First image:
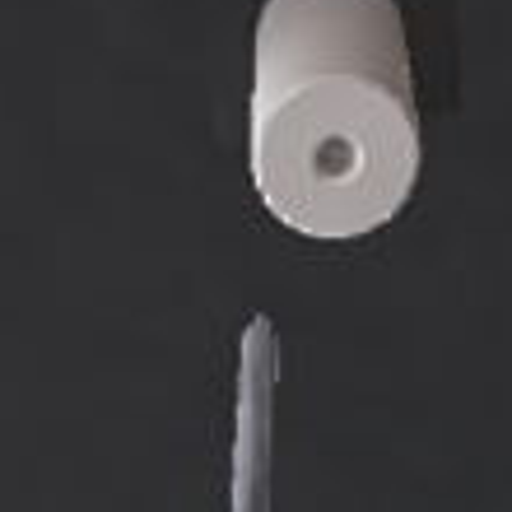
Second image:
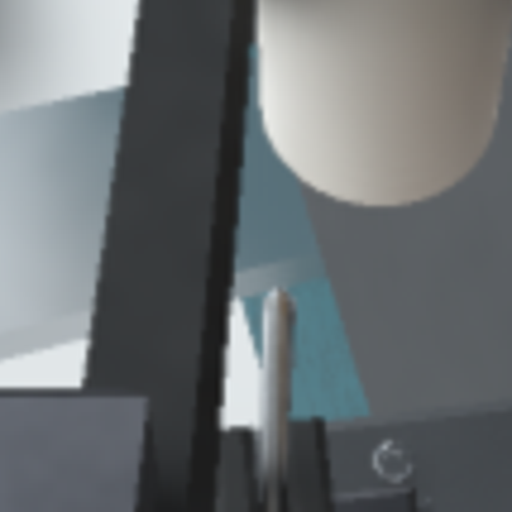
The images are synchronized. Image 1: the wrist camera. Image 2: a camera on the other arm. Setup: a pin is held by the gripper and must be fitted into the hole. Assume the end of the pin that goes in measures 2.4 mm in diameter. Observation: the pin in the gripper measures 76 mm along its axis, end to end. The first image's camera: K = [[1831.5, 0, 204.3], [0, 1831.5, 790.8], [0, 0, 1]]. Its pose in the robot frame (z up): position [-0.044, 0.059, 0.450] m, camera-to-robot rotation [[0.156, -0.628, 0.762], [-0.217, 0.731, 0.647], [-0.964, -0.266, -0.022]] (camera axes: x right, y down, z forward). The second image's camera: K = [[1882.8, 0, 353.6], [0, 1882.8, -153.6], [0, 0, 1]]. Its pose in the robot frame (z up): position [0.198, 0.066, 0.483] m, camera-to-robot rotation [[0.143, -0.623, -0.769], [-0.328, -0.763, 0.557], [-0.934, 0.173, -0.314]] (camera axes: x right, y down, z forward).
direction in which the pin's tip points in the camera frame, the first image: [0.05, -0.70, 0.72]
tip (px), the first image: (261,315)

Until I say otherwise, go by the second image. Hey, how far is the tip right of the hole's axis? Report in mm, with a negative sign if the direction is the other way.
-6.1

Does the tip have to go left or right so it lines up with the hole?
right
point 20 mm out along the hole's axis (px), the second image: (369,246)
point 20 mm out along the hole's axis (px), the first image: (343,267)
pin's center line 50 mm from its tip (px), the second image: (273,483)

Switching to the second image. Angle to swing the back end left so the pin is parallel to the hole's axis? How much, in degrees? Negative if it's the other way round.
-1

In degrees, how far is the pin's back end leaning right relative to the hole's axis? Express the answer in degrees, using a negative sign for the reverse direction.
-1
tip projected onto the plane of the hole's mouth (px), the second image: (275,102)

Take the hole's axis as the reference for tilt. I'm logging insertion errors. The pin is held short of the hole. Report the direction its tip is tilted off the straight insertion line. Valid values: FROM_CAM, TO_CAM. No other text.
TO_CAM
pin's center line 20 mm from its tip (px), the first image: (253,476)
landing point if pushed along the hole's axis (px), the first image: (263,165)
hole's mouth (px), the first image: (337,159)
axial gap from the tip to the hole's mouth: 26.7 mm
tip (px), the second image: (280,288)

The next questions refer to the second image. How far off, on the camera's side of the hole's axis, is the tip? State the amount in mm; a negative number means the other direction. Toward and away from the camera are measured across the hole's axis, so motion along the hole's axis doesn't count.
0.2
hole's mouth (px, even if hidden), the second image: (379,101)
